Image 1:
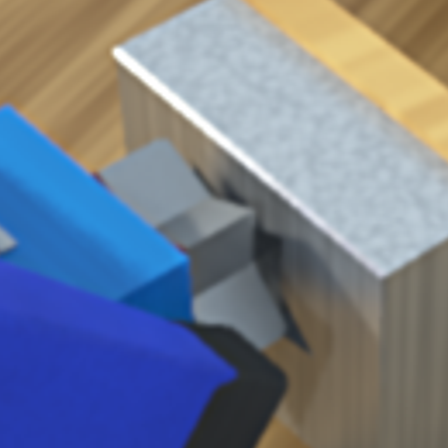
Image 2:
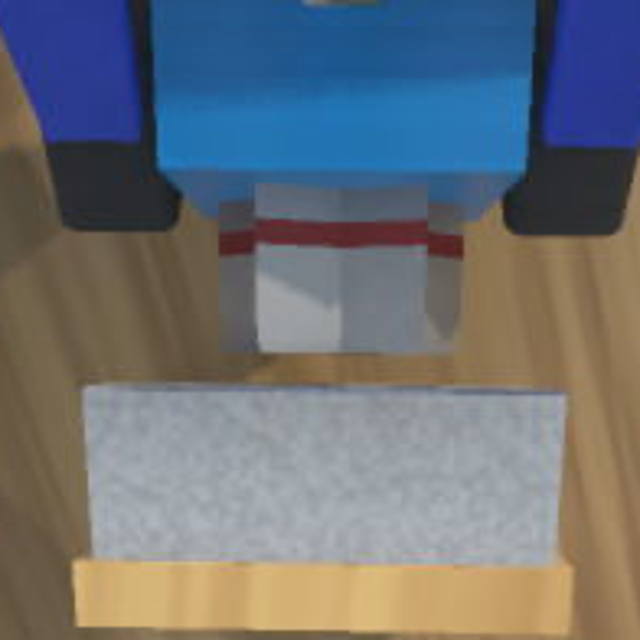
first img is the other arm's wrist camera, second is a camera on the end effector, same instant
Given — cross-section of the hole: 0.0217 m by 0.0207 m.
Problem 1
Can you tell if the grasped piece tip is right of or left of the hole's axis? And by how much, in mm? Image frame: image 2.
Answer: left, 0.3 mm
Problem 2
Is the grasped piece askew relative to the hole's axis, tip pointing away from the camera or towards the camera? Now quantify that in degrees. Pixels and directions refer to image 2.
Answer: away, 1°
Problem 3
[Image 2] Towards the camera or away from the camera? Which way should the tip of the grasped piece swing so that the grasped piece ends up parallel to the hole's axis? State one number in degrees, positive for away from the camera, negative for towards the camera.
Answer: -1
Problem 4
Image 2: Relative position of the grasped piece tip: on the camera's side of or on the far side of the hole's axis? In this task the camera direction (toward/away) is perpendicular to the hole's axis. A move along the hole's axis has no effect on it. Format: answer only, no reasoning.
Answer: camera's side
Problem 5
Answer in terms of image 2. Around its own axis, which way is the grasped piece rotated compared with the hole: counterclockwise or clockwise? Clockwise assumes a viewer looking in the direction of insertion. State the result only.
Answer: counterclockwise
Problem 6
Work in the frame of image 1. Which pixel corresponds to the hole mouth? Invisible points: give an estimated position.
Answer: (240, 267)
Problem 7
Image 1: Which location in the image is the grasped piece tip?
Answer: (216, 244)
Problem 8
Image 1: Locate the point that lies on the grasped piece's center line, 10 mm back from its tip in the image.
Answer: (129, 294)
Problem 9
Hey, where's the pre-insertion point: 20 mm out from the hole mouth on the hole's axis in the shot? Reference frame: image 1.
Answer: (68, 370)
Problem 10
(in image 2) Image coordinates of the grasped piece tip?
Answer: (340, 353)
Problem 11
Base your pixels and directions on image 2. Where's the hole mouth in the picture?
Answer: (343, 385)
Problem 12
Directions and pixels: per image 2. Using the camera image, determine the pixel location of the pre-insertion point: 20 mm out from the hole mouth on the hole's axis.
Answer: (345, 138)
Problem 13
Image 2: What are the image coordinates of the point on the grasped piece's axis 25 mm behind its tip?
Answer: (343, 14)
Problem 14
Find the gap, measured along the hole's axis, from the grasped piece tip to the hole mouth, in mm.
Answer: 2.7 mm
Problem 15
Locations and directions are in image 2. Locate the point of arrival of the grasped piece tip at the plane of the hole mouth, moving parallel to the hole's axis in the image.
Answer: (339, 386)
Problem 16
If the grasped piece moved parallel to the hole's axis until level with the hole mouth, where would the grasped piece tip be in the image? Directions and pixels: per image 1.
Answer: (239, 230)
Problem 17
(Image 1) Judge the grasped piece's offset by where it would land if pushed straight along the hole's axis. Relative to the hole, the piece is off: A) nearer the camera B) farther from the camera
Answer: A
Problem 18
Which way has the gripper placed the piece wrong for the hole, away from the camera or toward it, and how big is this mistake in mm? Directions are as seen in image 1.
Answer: Toward the camera, 4.1 mm.
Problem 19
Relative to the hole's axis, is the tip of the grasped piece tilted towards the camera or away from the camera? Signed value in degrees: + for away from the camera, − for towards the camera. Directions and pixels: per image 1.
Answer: 1
